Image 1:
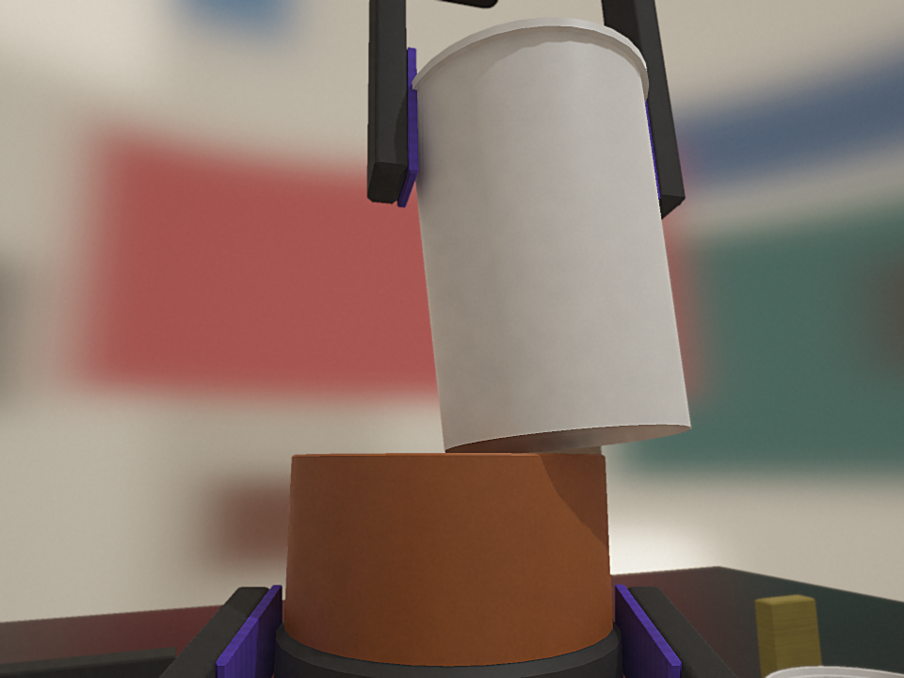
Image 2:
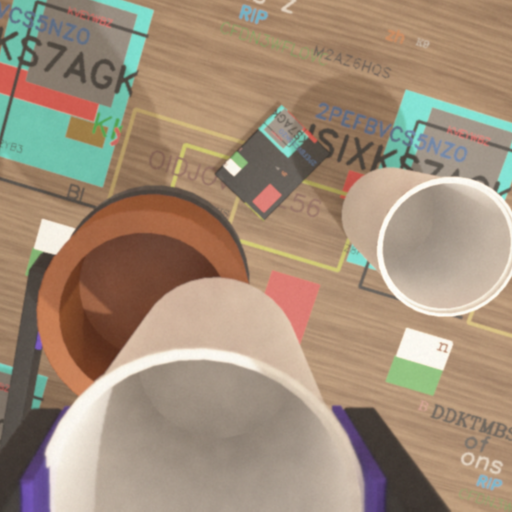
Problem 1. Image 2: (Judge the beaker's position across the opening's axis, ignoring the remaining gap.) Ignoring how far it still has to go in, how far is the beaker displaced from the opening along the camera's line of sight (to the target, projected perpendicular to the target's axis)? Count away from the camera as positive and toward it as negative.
+10.3 mm
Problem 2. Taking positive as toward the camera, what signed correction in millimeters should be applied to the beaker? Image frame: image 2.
+10.3 mm
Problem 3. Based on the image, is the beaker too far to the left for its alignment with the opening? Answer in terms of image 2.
No
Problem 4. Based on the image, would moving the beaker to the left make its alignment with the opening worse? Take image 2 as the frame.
No
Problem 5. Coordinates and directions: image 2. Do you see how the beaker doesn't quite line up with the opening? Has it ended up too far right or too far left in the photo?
It's ended up too far right.
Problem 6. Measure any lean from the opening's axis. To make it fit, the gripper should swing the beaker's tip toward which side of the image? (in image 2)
Left
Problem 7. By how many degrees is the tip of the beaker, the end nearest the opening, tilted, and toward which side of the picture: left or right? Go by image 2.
4° to the right
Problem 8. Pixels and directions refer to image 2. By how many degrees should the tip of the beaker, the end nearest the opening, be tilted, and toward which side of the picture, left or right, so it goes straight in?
4° to the left
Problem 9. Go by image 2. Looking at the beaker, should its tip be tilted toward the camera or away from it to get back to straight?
toward
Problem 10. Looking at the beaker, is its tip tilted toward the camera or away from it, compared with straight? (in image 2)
away
